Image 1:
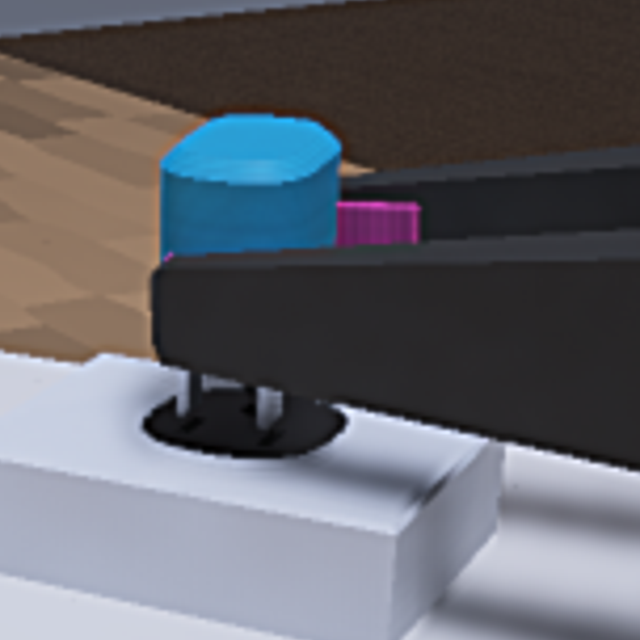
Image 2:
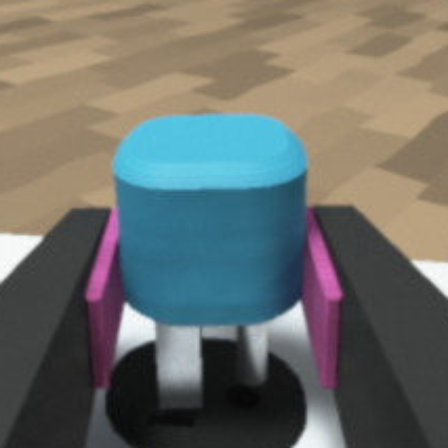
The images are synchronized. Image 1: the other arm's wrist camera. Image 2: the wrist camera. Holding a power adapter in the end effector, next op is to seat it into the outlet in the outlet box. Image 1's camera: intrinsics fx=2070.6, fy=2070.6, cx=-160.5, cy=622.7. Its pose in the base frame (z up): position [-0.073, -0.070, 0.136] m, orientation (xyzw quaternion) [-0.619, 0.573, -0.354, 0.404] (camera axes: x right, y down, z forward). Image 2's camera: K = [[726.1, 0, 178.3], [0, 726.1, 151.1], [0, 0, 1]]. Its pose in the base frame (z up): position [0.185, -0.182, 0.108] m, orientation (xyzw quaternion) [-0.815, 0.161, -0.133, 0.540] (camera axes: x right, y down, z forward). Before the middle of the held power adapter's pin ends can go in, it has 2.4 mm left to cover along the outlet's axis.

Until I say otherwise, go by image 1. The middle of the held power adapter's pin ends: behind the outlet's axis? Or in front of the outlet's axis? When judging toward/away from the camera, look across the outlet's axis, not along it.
Behind

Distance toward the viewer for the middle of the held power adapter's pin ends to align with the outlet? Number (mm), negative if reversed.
1.5

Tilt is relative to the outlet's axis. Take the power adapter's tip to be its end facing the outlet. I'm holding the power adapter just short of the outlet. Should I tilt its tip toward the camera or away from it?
Toward the camera.

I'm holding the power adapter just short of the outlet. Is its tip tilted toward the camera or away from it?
Away from the camera.

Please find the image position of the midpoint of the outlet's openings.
[244, 421]

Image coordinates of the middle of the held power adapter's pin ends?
[241, 403]

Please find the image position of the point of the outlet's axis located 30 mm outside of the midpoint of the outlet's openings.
[256, 227]

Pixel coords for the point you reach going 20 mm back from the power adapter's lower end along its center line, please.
[246, 278]

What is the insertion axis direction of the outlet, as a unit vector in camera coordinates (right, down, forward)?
[0.03, 0.91, 0.42]

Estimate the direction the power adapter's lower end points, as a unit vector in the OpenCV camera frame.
[0.06, 0.87, 0.49]

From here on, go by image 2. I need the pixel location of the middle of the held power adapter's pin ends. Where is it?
[214, 378]

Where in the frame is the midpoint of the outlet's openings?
[206, 394]

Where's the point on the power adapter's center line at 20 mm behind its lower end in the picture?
[212, 269]

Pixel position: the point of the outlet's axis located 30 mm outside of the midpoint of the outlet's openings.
[218, 226]

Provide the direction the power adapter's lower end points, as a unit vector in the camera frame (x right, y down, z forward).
[0.04, 0.92, 0.39]

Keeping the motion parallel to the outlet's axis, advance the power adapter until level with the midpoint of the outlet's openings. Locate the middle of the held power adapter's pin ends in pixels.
[214, 390]

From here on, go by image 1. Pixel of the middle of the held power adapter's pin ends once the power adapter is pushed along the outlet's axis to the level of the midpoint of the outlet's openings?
[241, 418]
